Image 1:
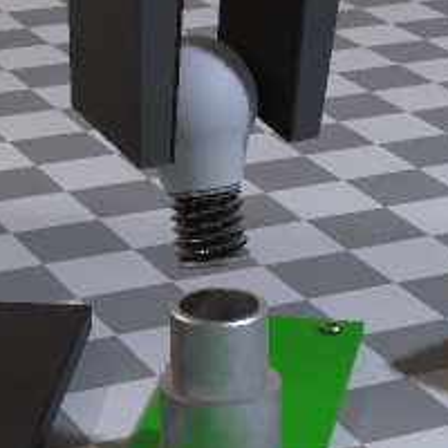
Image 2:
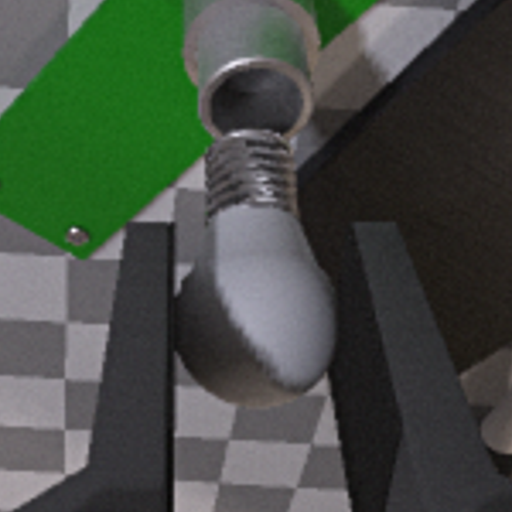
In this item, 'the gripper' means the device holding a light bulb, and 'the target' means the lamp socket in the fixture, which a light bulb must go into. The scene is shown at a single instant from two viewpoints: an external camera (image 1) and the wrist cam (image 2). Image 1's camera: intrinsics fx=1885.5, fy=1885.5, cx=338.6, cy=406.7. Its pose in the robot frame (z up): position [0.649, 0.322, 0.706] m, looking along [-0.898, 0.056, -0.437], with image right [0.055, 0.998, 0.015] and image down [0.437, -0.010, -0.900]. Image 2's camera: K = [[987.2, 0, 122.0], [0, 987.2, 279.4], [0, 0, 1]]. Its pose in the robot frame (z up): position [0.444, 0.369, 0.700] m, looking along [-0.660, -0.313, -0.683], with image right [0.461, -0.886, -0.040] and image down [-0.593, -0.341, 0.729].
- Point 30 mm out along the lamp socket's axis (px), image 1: (216, 118)
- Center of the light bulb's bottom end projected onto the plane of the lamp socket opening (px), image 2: (247, 126)
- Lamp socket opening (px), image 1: (219, 304)
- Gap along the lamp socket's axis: 0.0058 m
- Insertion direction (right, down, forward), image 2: [0.04, -0.73, 0.68]
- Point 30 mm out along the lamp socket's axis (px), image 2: (269, 269)
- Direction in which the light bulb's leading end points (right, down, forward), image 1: [0.12, 0.97, 0.23]
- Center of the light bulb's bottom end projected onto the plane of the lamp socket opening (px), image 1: (214, 296)
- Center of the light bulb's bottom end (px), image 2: (249, 153)
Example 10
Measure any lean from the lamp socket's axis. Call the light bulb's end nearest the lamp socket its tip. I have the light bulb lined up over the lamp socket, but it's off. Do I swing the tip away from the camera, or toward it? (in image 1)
Away from the camera.
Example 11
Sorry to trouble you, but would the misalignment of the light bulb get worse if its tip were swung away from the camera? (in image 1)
No
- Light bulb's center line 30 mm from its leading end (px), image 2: (257, 362)
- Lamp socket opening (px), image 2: (255, 107)
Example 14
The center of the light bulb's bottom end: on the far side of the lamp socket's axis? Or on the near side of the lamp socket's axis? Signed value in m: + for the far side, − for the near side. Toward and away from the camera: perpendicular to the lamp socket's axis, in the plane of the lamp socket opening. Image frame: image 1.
0.0032
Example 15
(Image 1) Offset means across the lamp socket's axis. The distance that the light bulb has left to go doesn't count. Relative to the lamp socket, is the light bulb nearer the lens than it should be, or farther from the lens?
Farther
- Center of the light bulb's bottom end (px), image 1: (214, 262)
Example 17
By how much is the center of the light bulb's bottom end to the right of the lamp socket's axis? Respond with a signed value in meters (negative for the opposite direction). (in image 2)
-0.0014
